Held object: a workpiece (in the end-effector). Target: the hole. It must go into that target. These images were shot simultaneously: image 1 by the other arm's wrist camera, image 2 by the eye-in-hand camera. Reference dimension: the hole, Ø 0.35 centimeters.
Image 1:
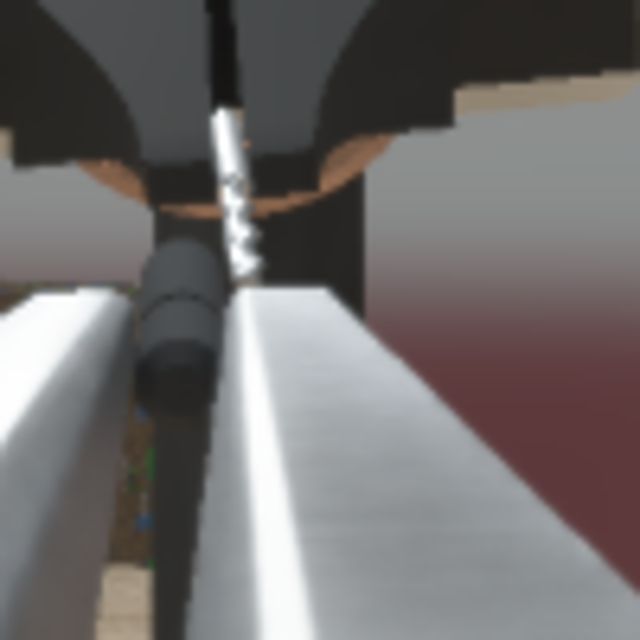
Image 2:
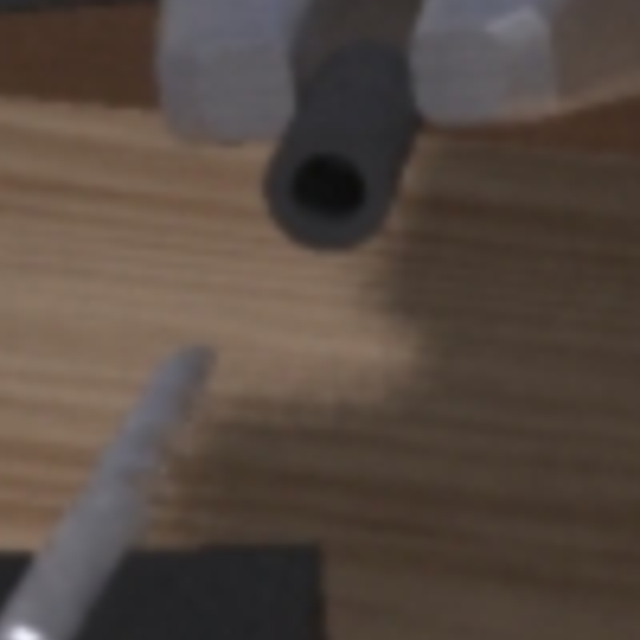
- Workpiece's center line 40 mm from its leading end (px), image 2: (57, 612)
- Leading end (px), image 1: (251, 290)
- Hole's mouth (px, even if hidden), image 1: (182, 279)
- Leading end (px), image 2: (193, 376)
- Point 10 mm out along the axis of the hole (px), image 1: (182, 242)
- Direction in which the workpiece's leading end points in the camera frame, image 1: [0.08, 0.23, -0.97]
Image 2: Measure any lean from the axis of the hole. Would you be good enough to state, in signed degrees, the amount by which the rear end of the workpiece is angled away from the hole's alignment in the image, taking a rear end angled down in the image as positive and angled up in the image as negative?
-4°
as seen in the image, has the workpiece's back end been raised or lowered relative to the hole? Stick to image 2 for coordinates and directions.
it's been raised.
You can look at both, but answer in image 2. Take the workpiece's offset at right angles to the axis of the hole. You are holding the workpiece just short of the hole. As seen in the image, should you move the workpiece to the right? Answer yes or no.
Yes
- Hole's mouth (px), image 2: (328, 190)
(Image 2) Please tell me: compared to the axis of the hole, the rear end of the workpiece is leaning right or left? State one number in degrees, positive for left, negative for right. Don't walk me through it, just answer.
-1
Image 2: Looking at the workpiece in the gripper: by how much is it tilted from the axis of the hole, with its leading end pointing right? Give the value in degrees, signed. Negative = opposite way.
-1
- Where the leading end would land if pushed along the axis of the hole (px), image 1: (257, 342)
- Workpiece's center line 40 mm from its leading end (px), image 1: (228, 148)
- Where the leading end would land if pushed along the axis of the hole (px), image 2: (228, 304)
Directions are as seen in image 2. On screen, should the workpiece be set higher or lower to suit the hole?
higher
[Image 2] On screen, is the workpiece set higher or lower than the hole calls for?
lower
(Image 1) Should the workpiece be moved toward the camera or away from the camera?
toward the camera
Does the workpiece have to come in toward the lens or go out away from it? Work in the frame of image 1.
in
